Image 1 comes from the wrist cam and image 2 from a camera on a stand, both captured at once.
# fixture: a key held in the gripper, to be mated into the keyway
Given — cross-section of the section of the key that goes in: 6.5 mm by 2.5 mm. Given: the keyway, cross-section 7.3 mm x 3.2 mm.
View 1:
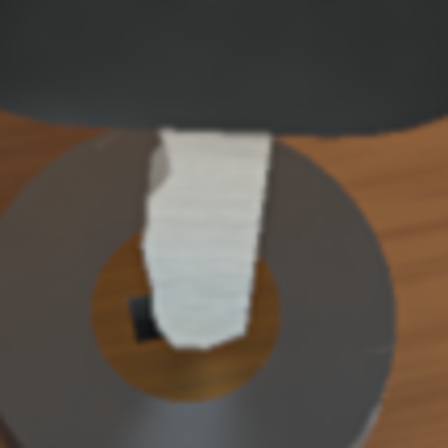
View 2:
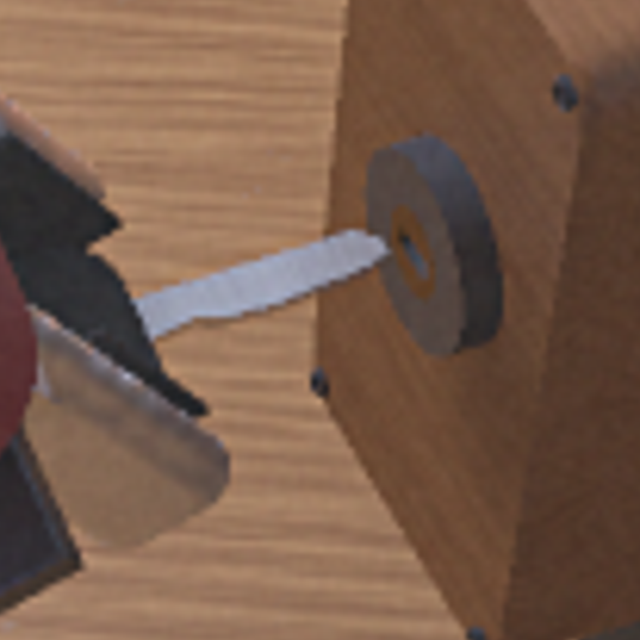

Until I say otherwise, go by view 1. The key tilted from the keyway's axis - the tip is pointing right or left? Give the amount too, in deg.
0°
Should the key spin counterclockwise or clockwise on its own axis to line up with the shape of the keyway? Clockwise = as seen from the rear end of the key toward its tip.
counterclockwise
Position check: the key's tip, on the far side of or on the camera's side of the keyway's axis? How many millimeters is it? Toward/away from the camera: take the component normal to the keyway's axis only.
camera's side, 2.9 mm
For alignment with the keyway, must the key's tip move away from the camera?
yes
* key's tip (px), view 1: (191, 328)
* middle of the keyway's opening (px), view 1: (185, 310)
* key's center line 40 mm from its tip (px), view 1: (213, 43)
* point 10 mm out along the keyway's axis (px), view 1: (191, 252)
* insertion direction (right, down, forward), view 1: [-0.02, 0.52, 0.86]
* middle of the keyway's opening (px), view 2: (412, 252)
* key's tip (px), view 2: (383, 249)
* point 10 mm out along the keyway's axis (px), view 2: (340, 275)
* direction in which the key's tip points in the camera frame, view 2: [0.94, -0.31, 0.16]
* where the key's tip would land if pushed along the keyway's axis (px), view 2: (416, 239)
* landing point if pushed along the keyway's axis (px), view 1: (188, 353)
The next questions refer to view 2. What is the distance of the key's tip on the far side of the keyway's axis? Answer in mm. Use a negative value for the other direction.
-2.5
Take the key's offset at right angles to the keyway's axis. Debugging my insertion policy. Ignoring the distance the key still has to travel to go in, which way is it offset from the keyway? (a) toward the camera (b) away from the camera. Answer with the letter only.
a
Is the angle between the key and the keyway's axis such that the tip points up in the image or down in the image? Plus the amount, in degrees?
0°
